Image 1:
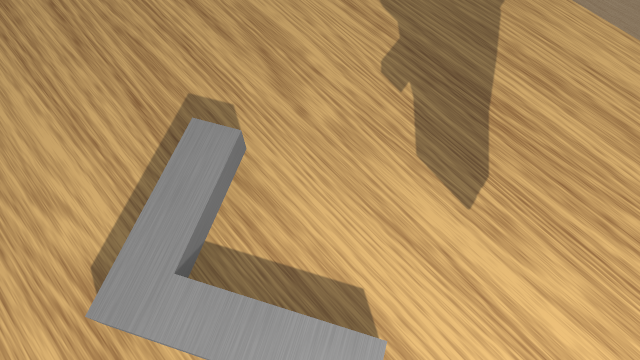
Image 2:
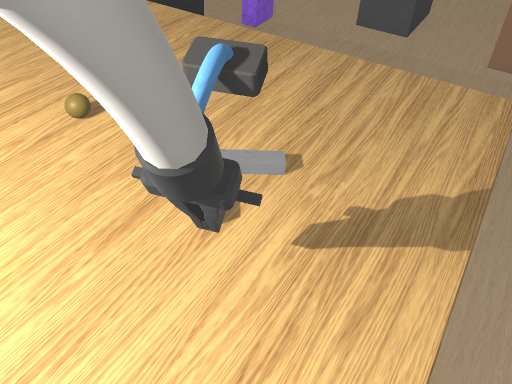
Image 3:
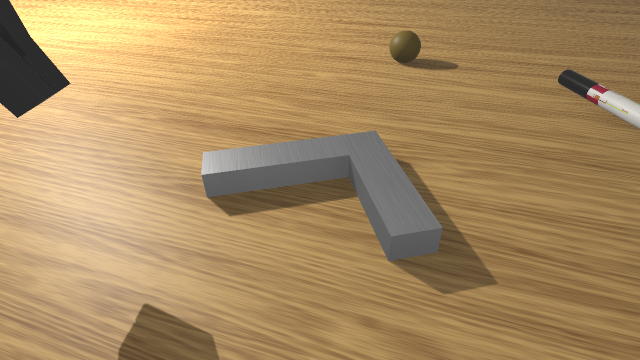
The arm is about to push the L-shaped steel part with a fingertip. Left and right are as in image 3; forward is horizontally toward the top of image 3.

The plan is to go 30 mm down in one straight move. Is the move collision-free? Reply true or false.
true
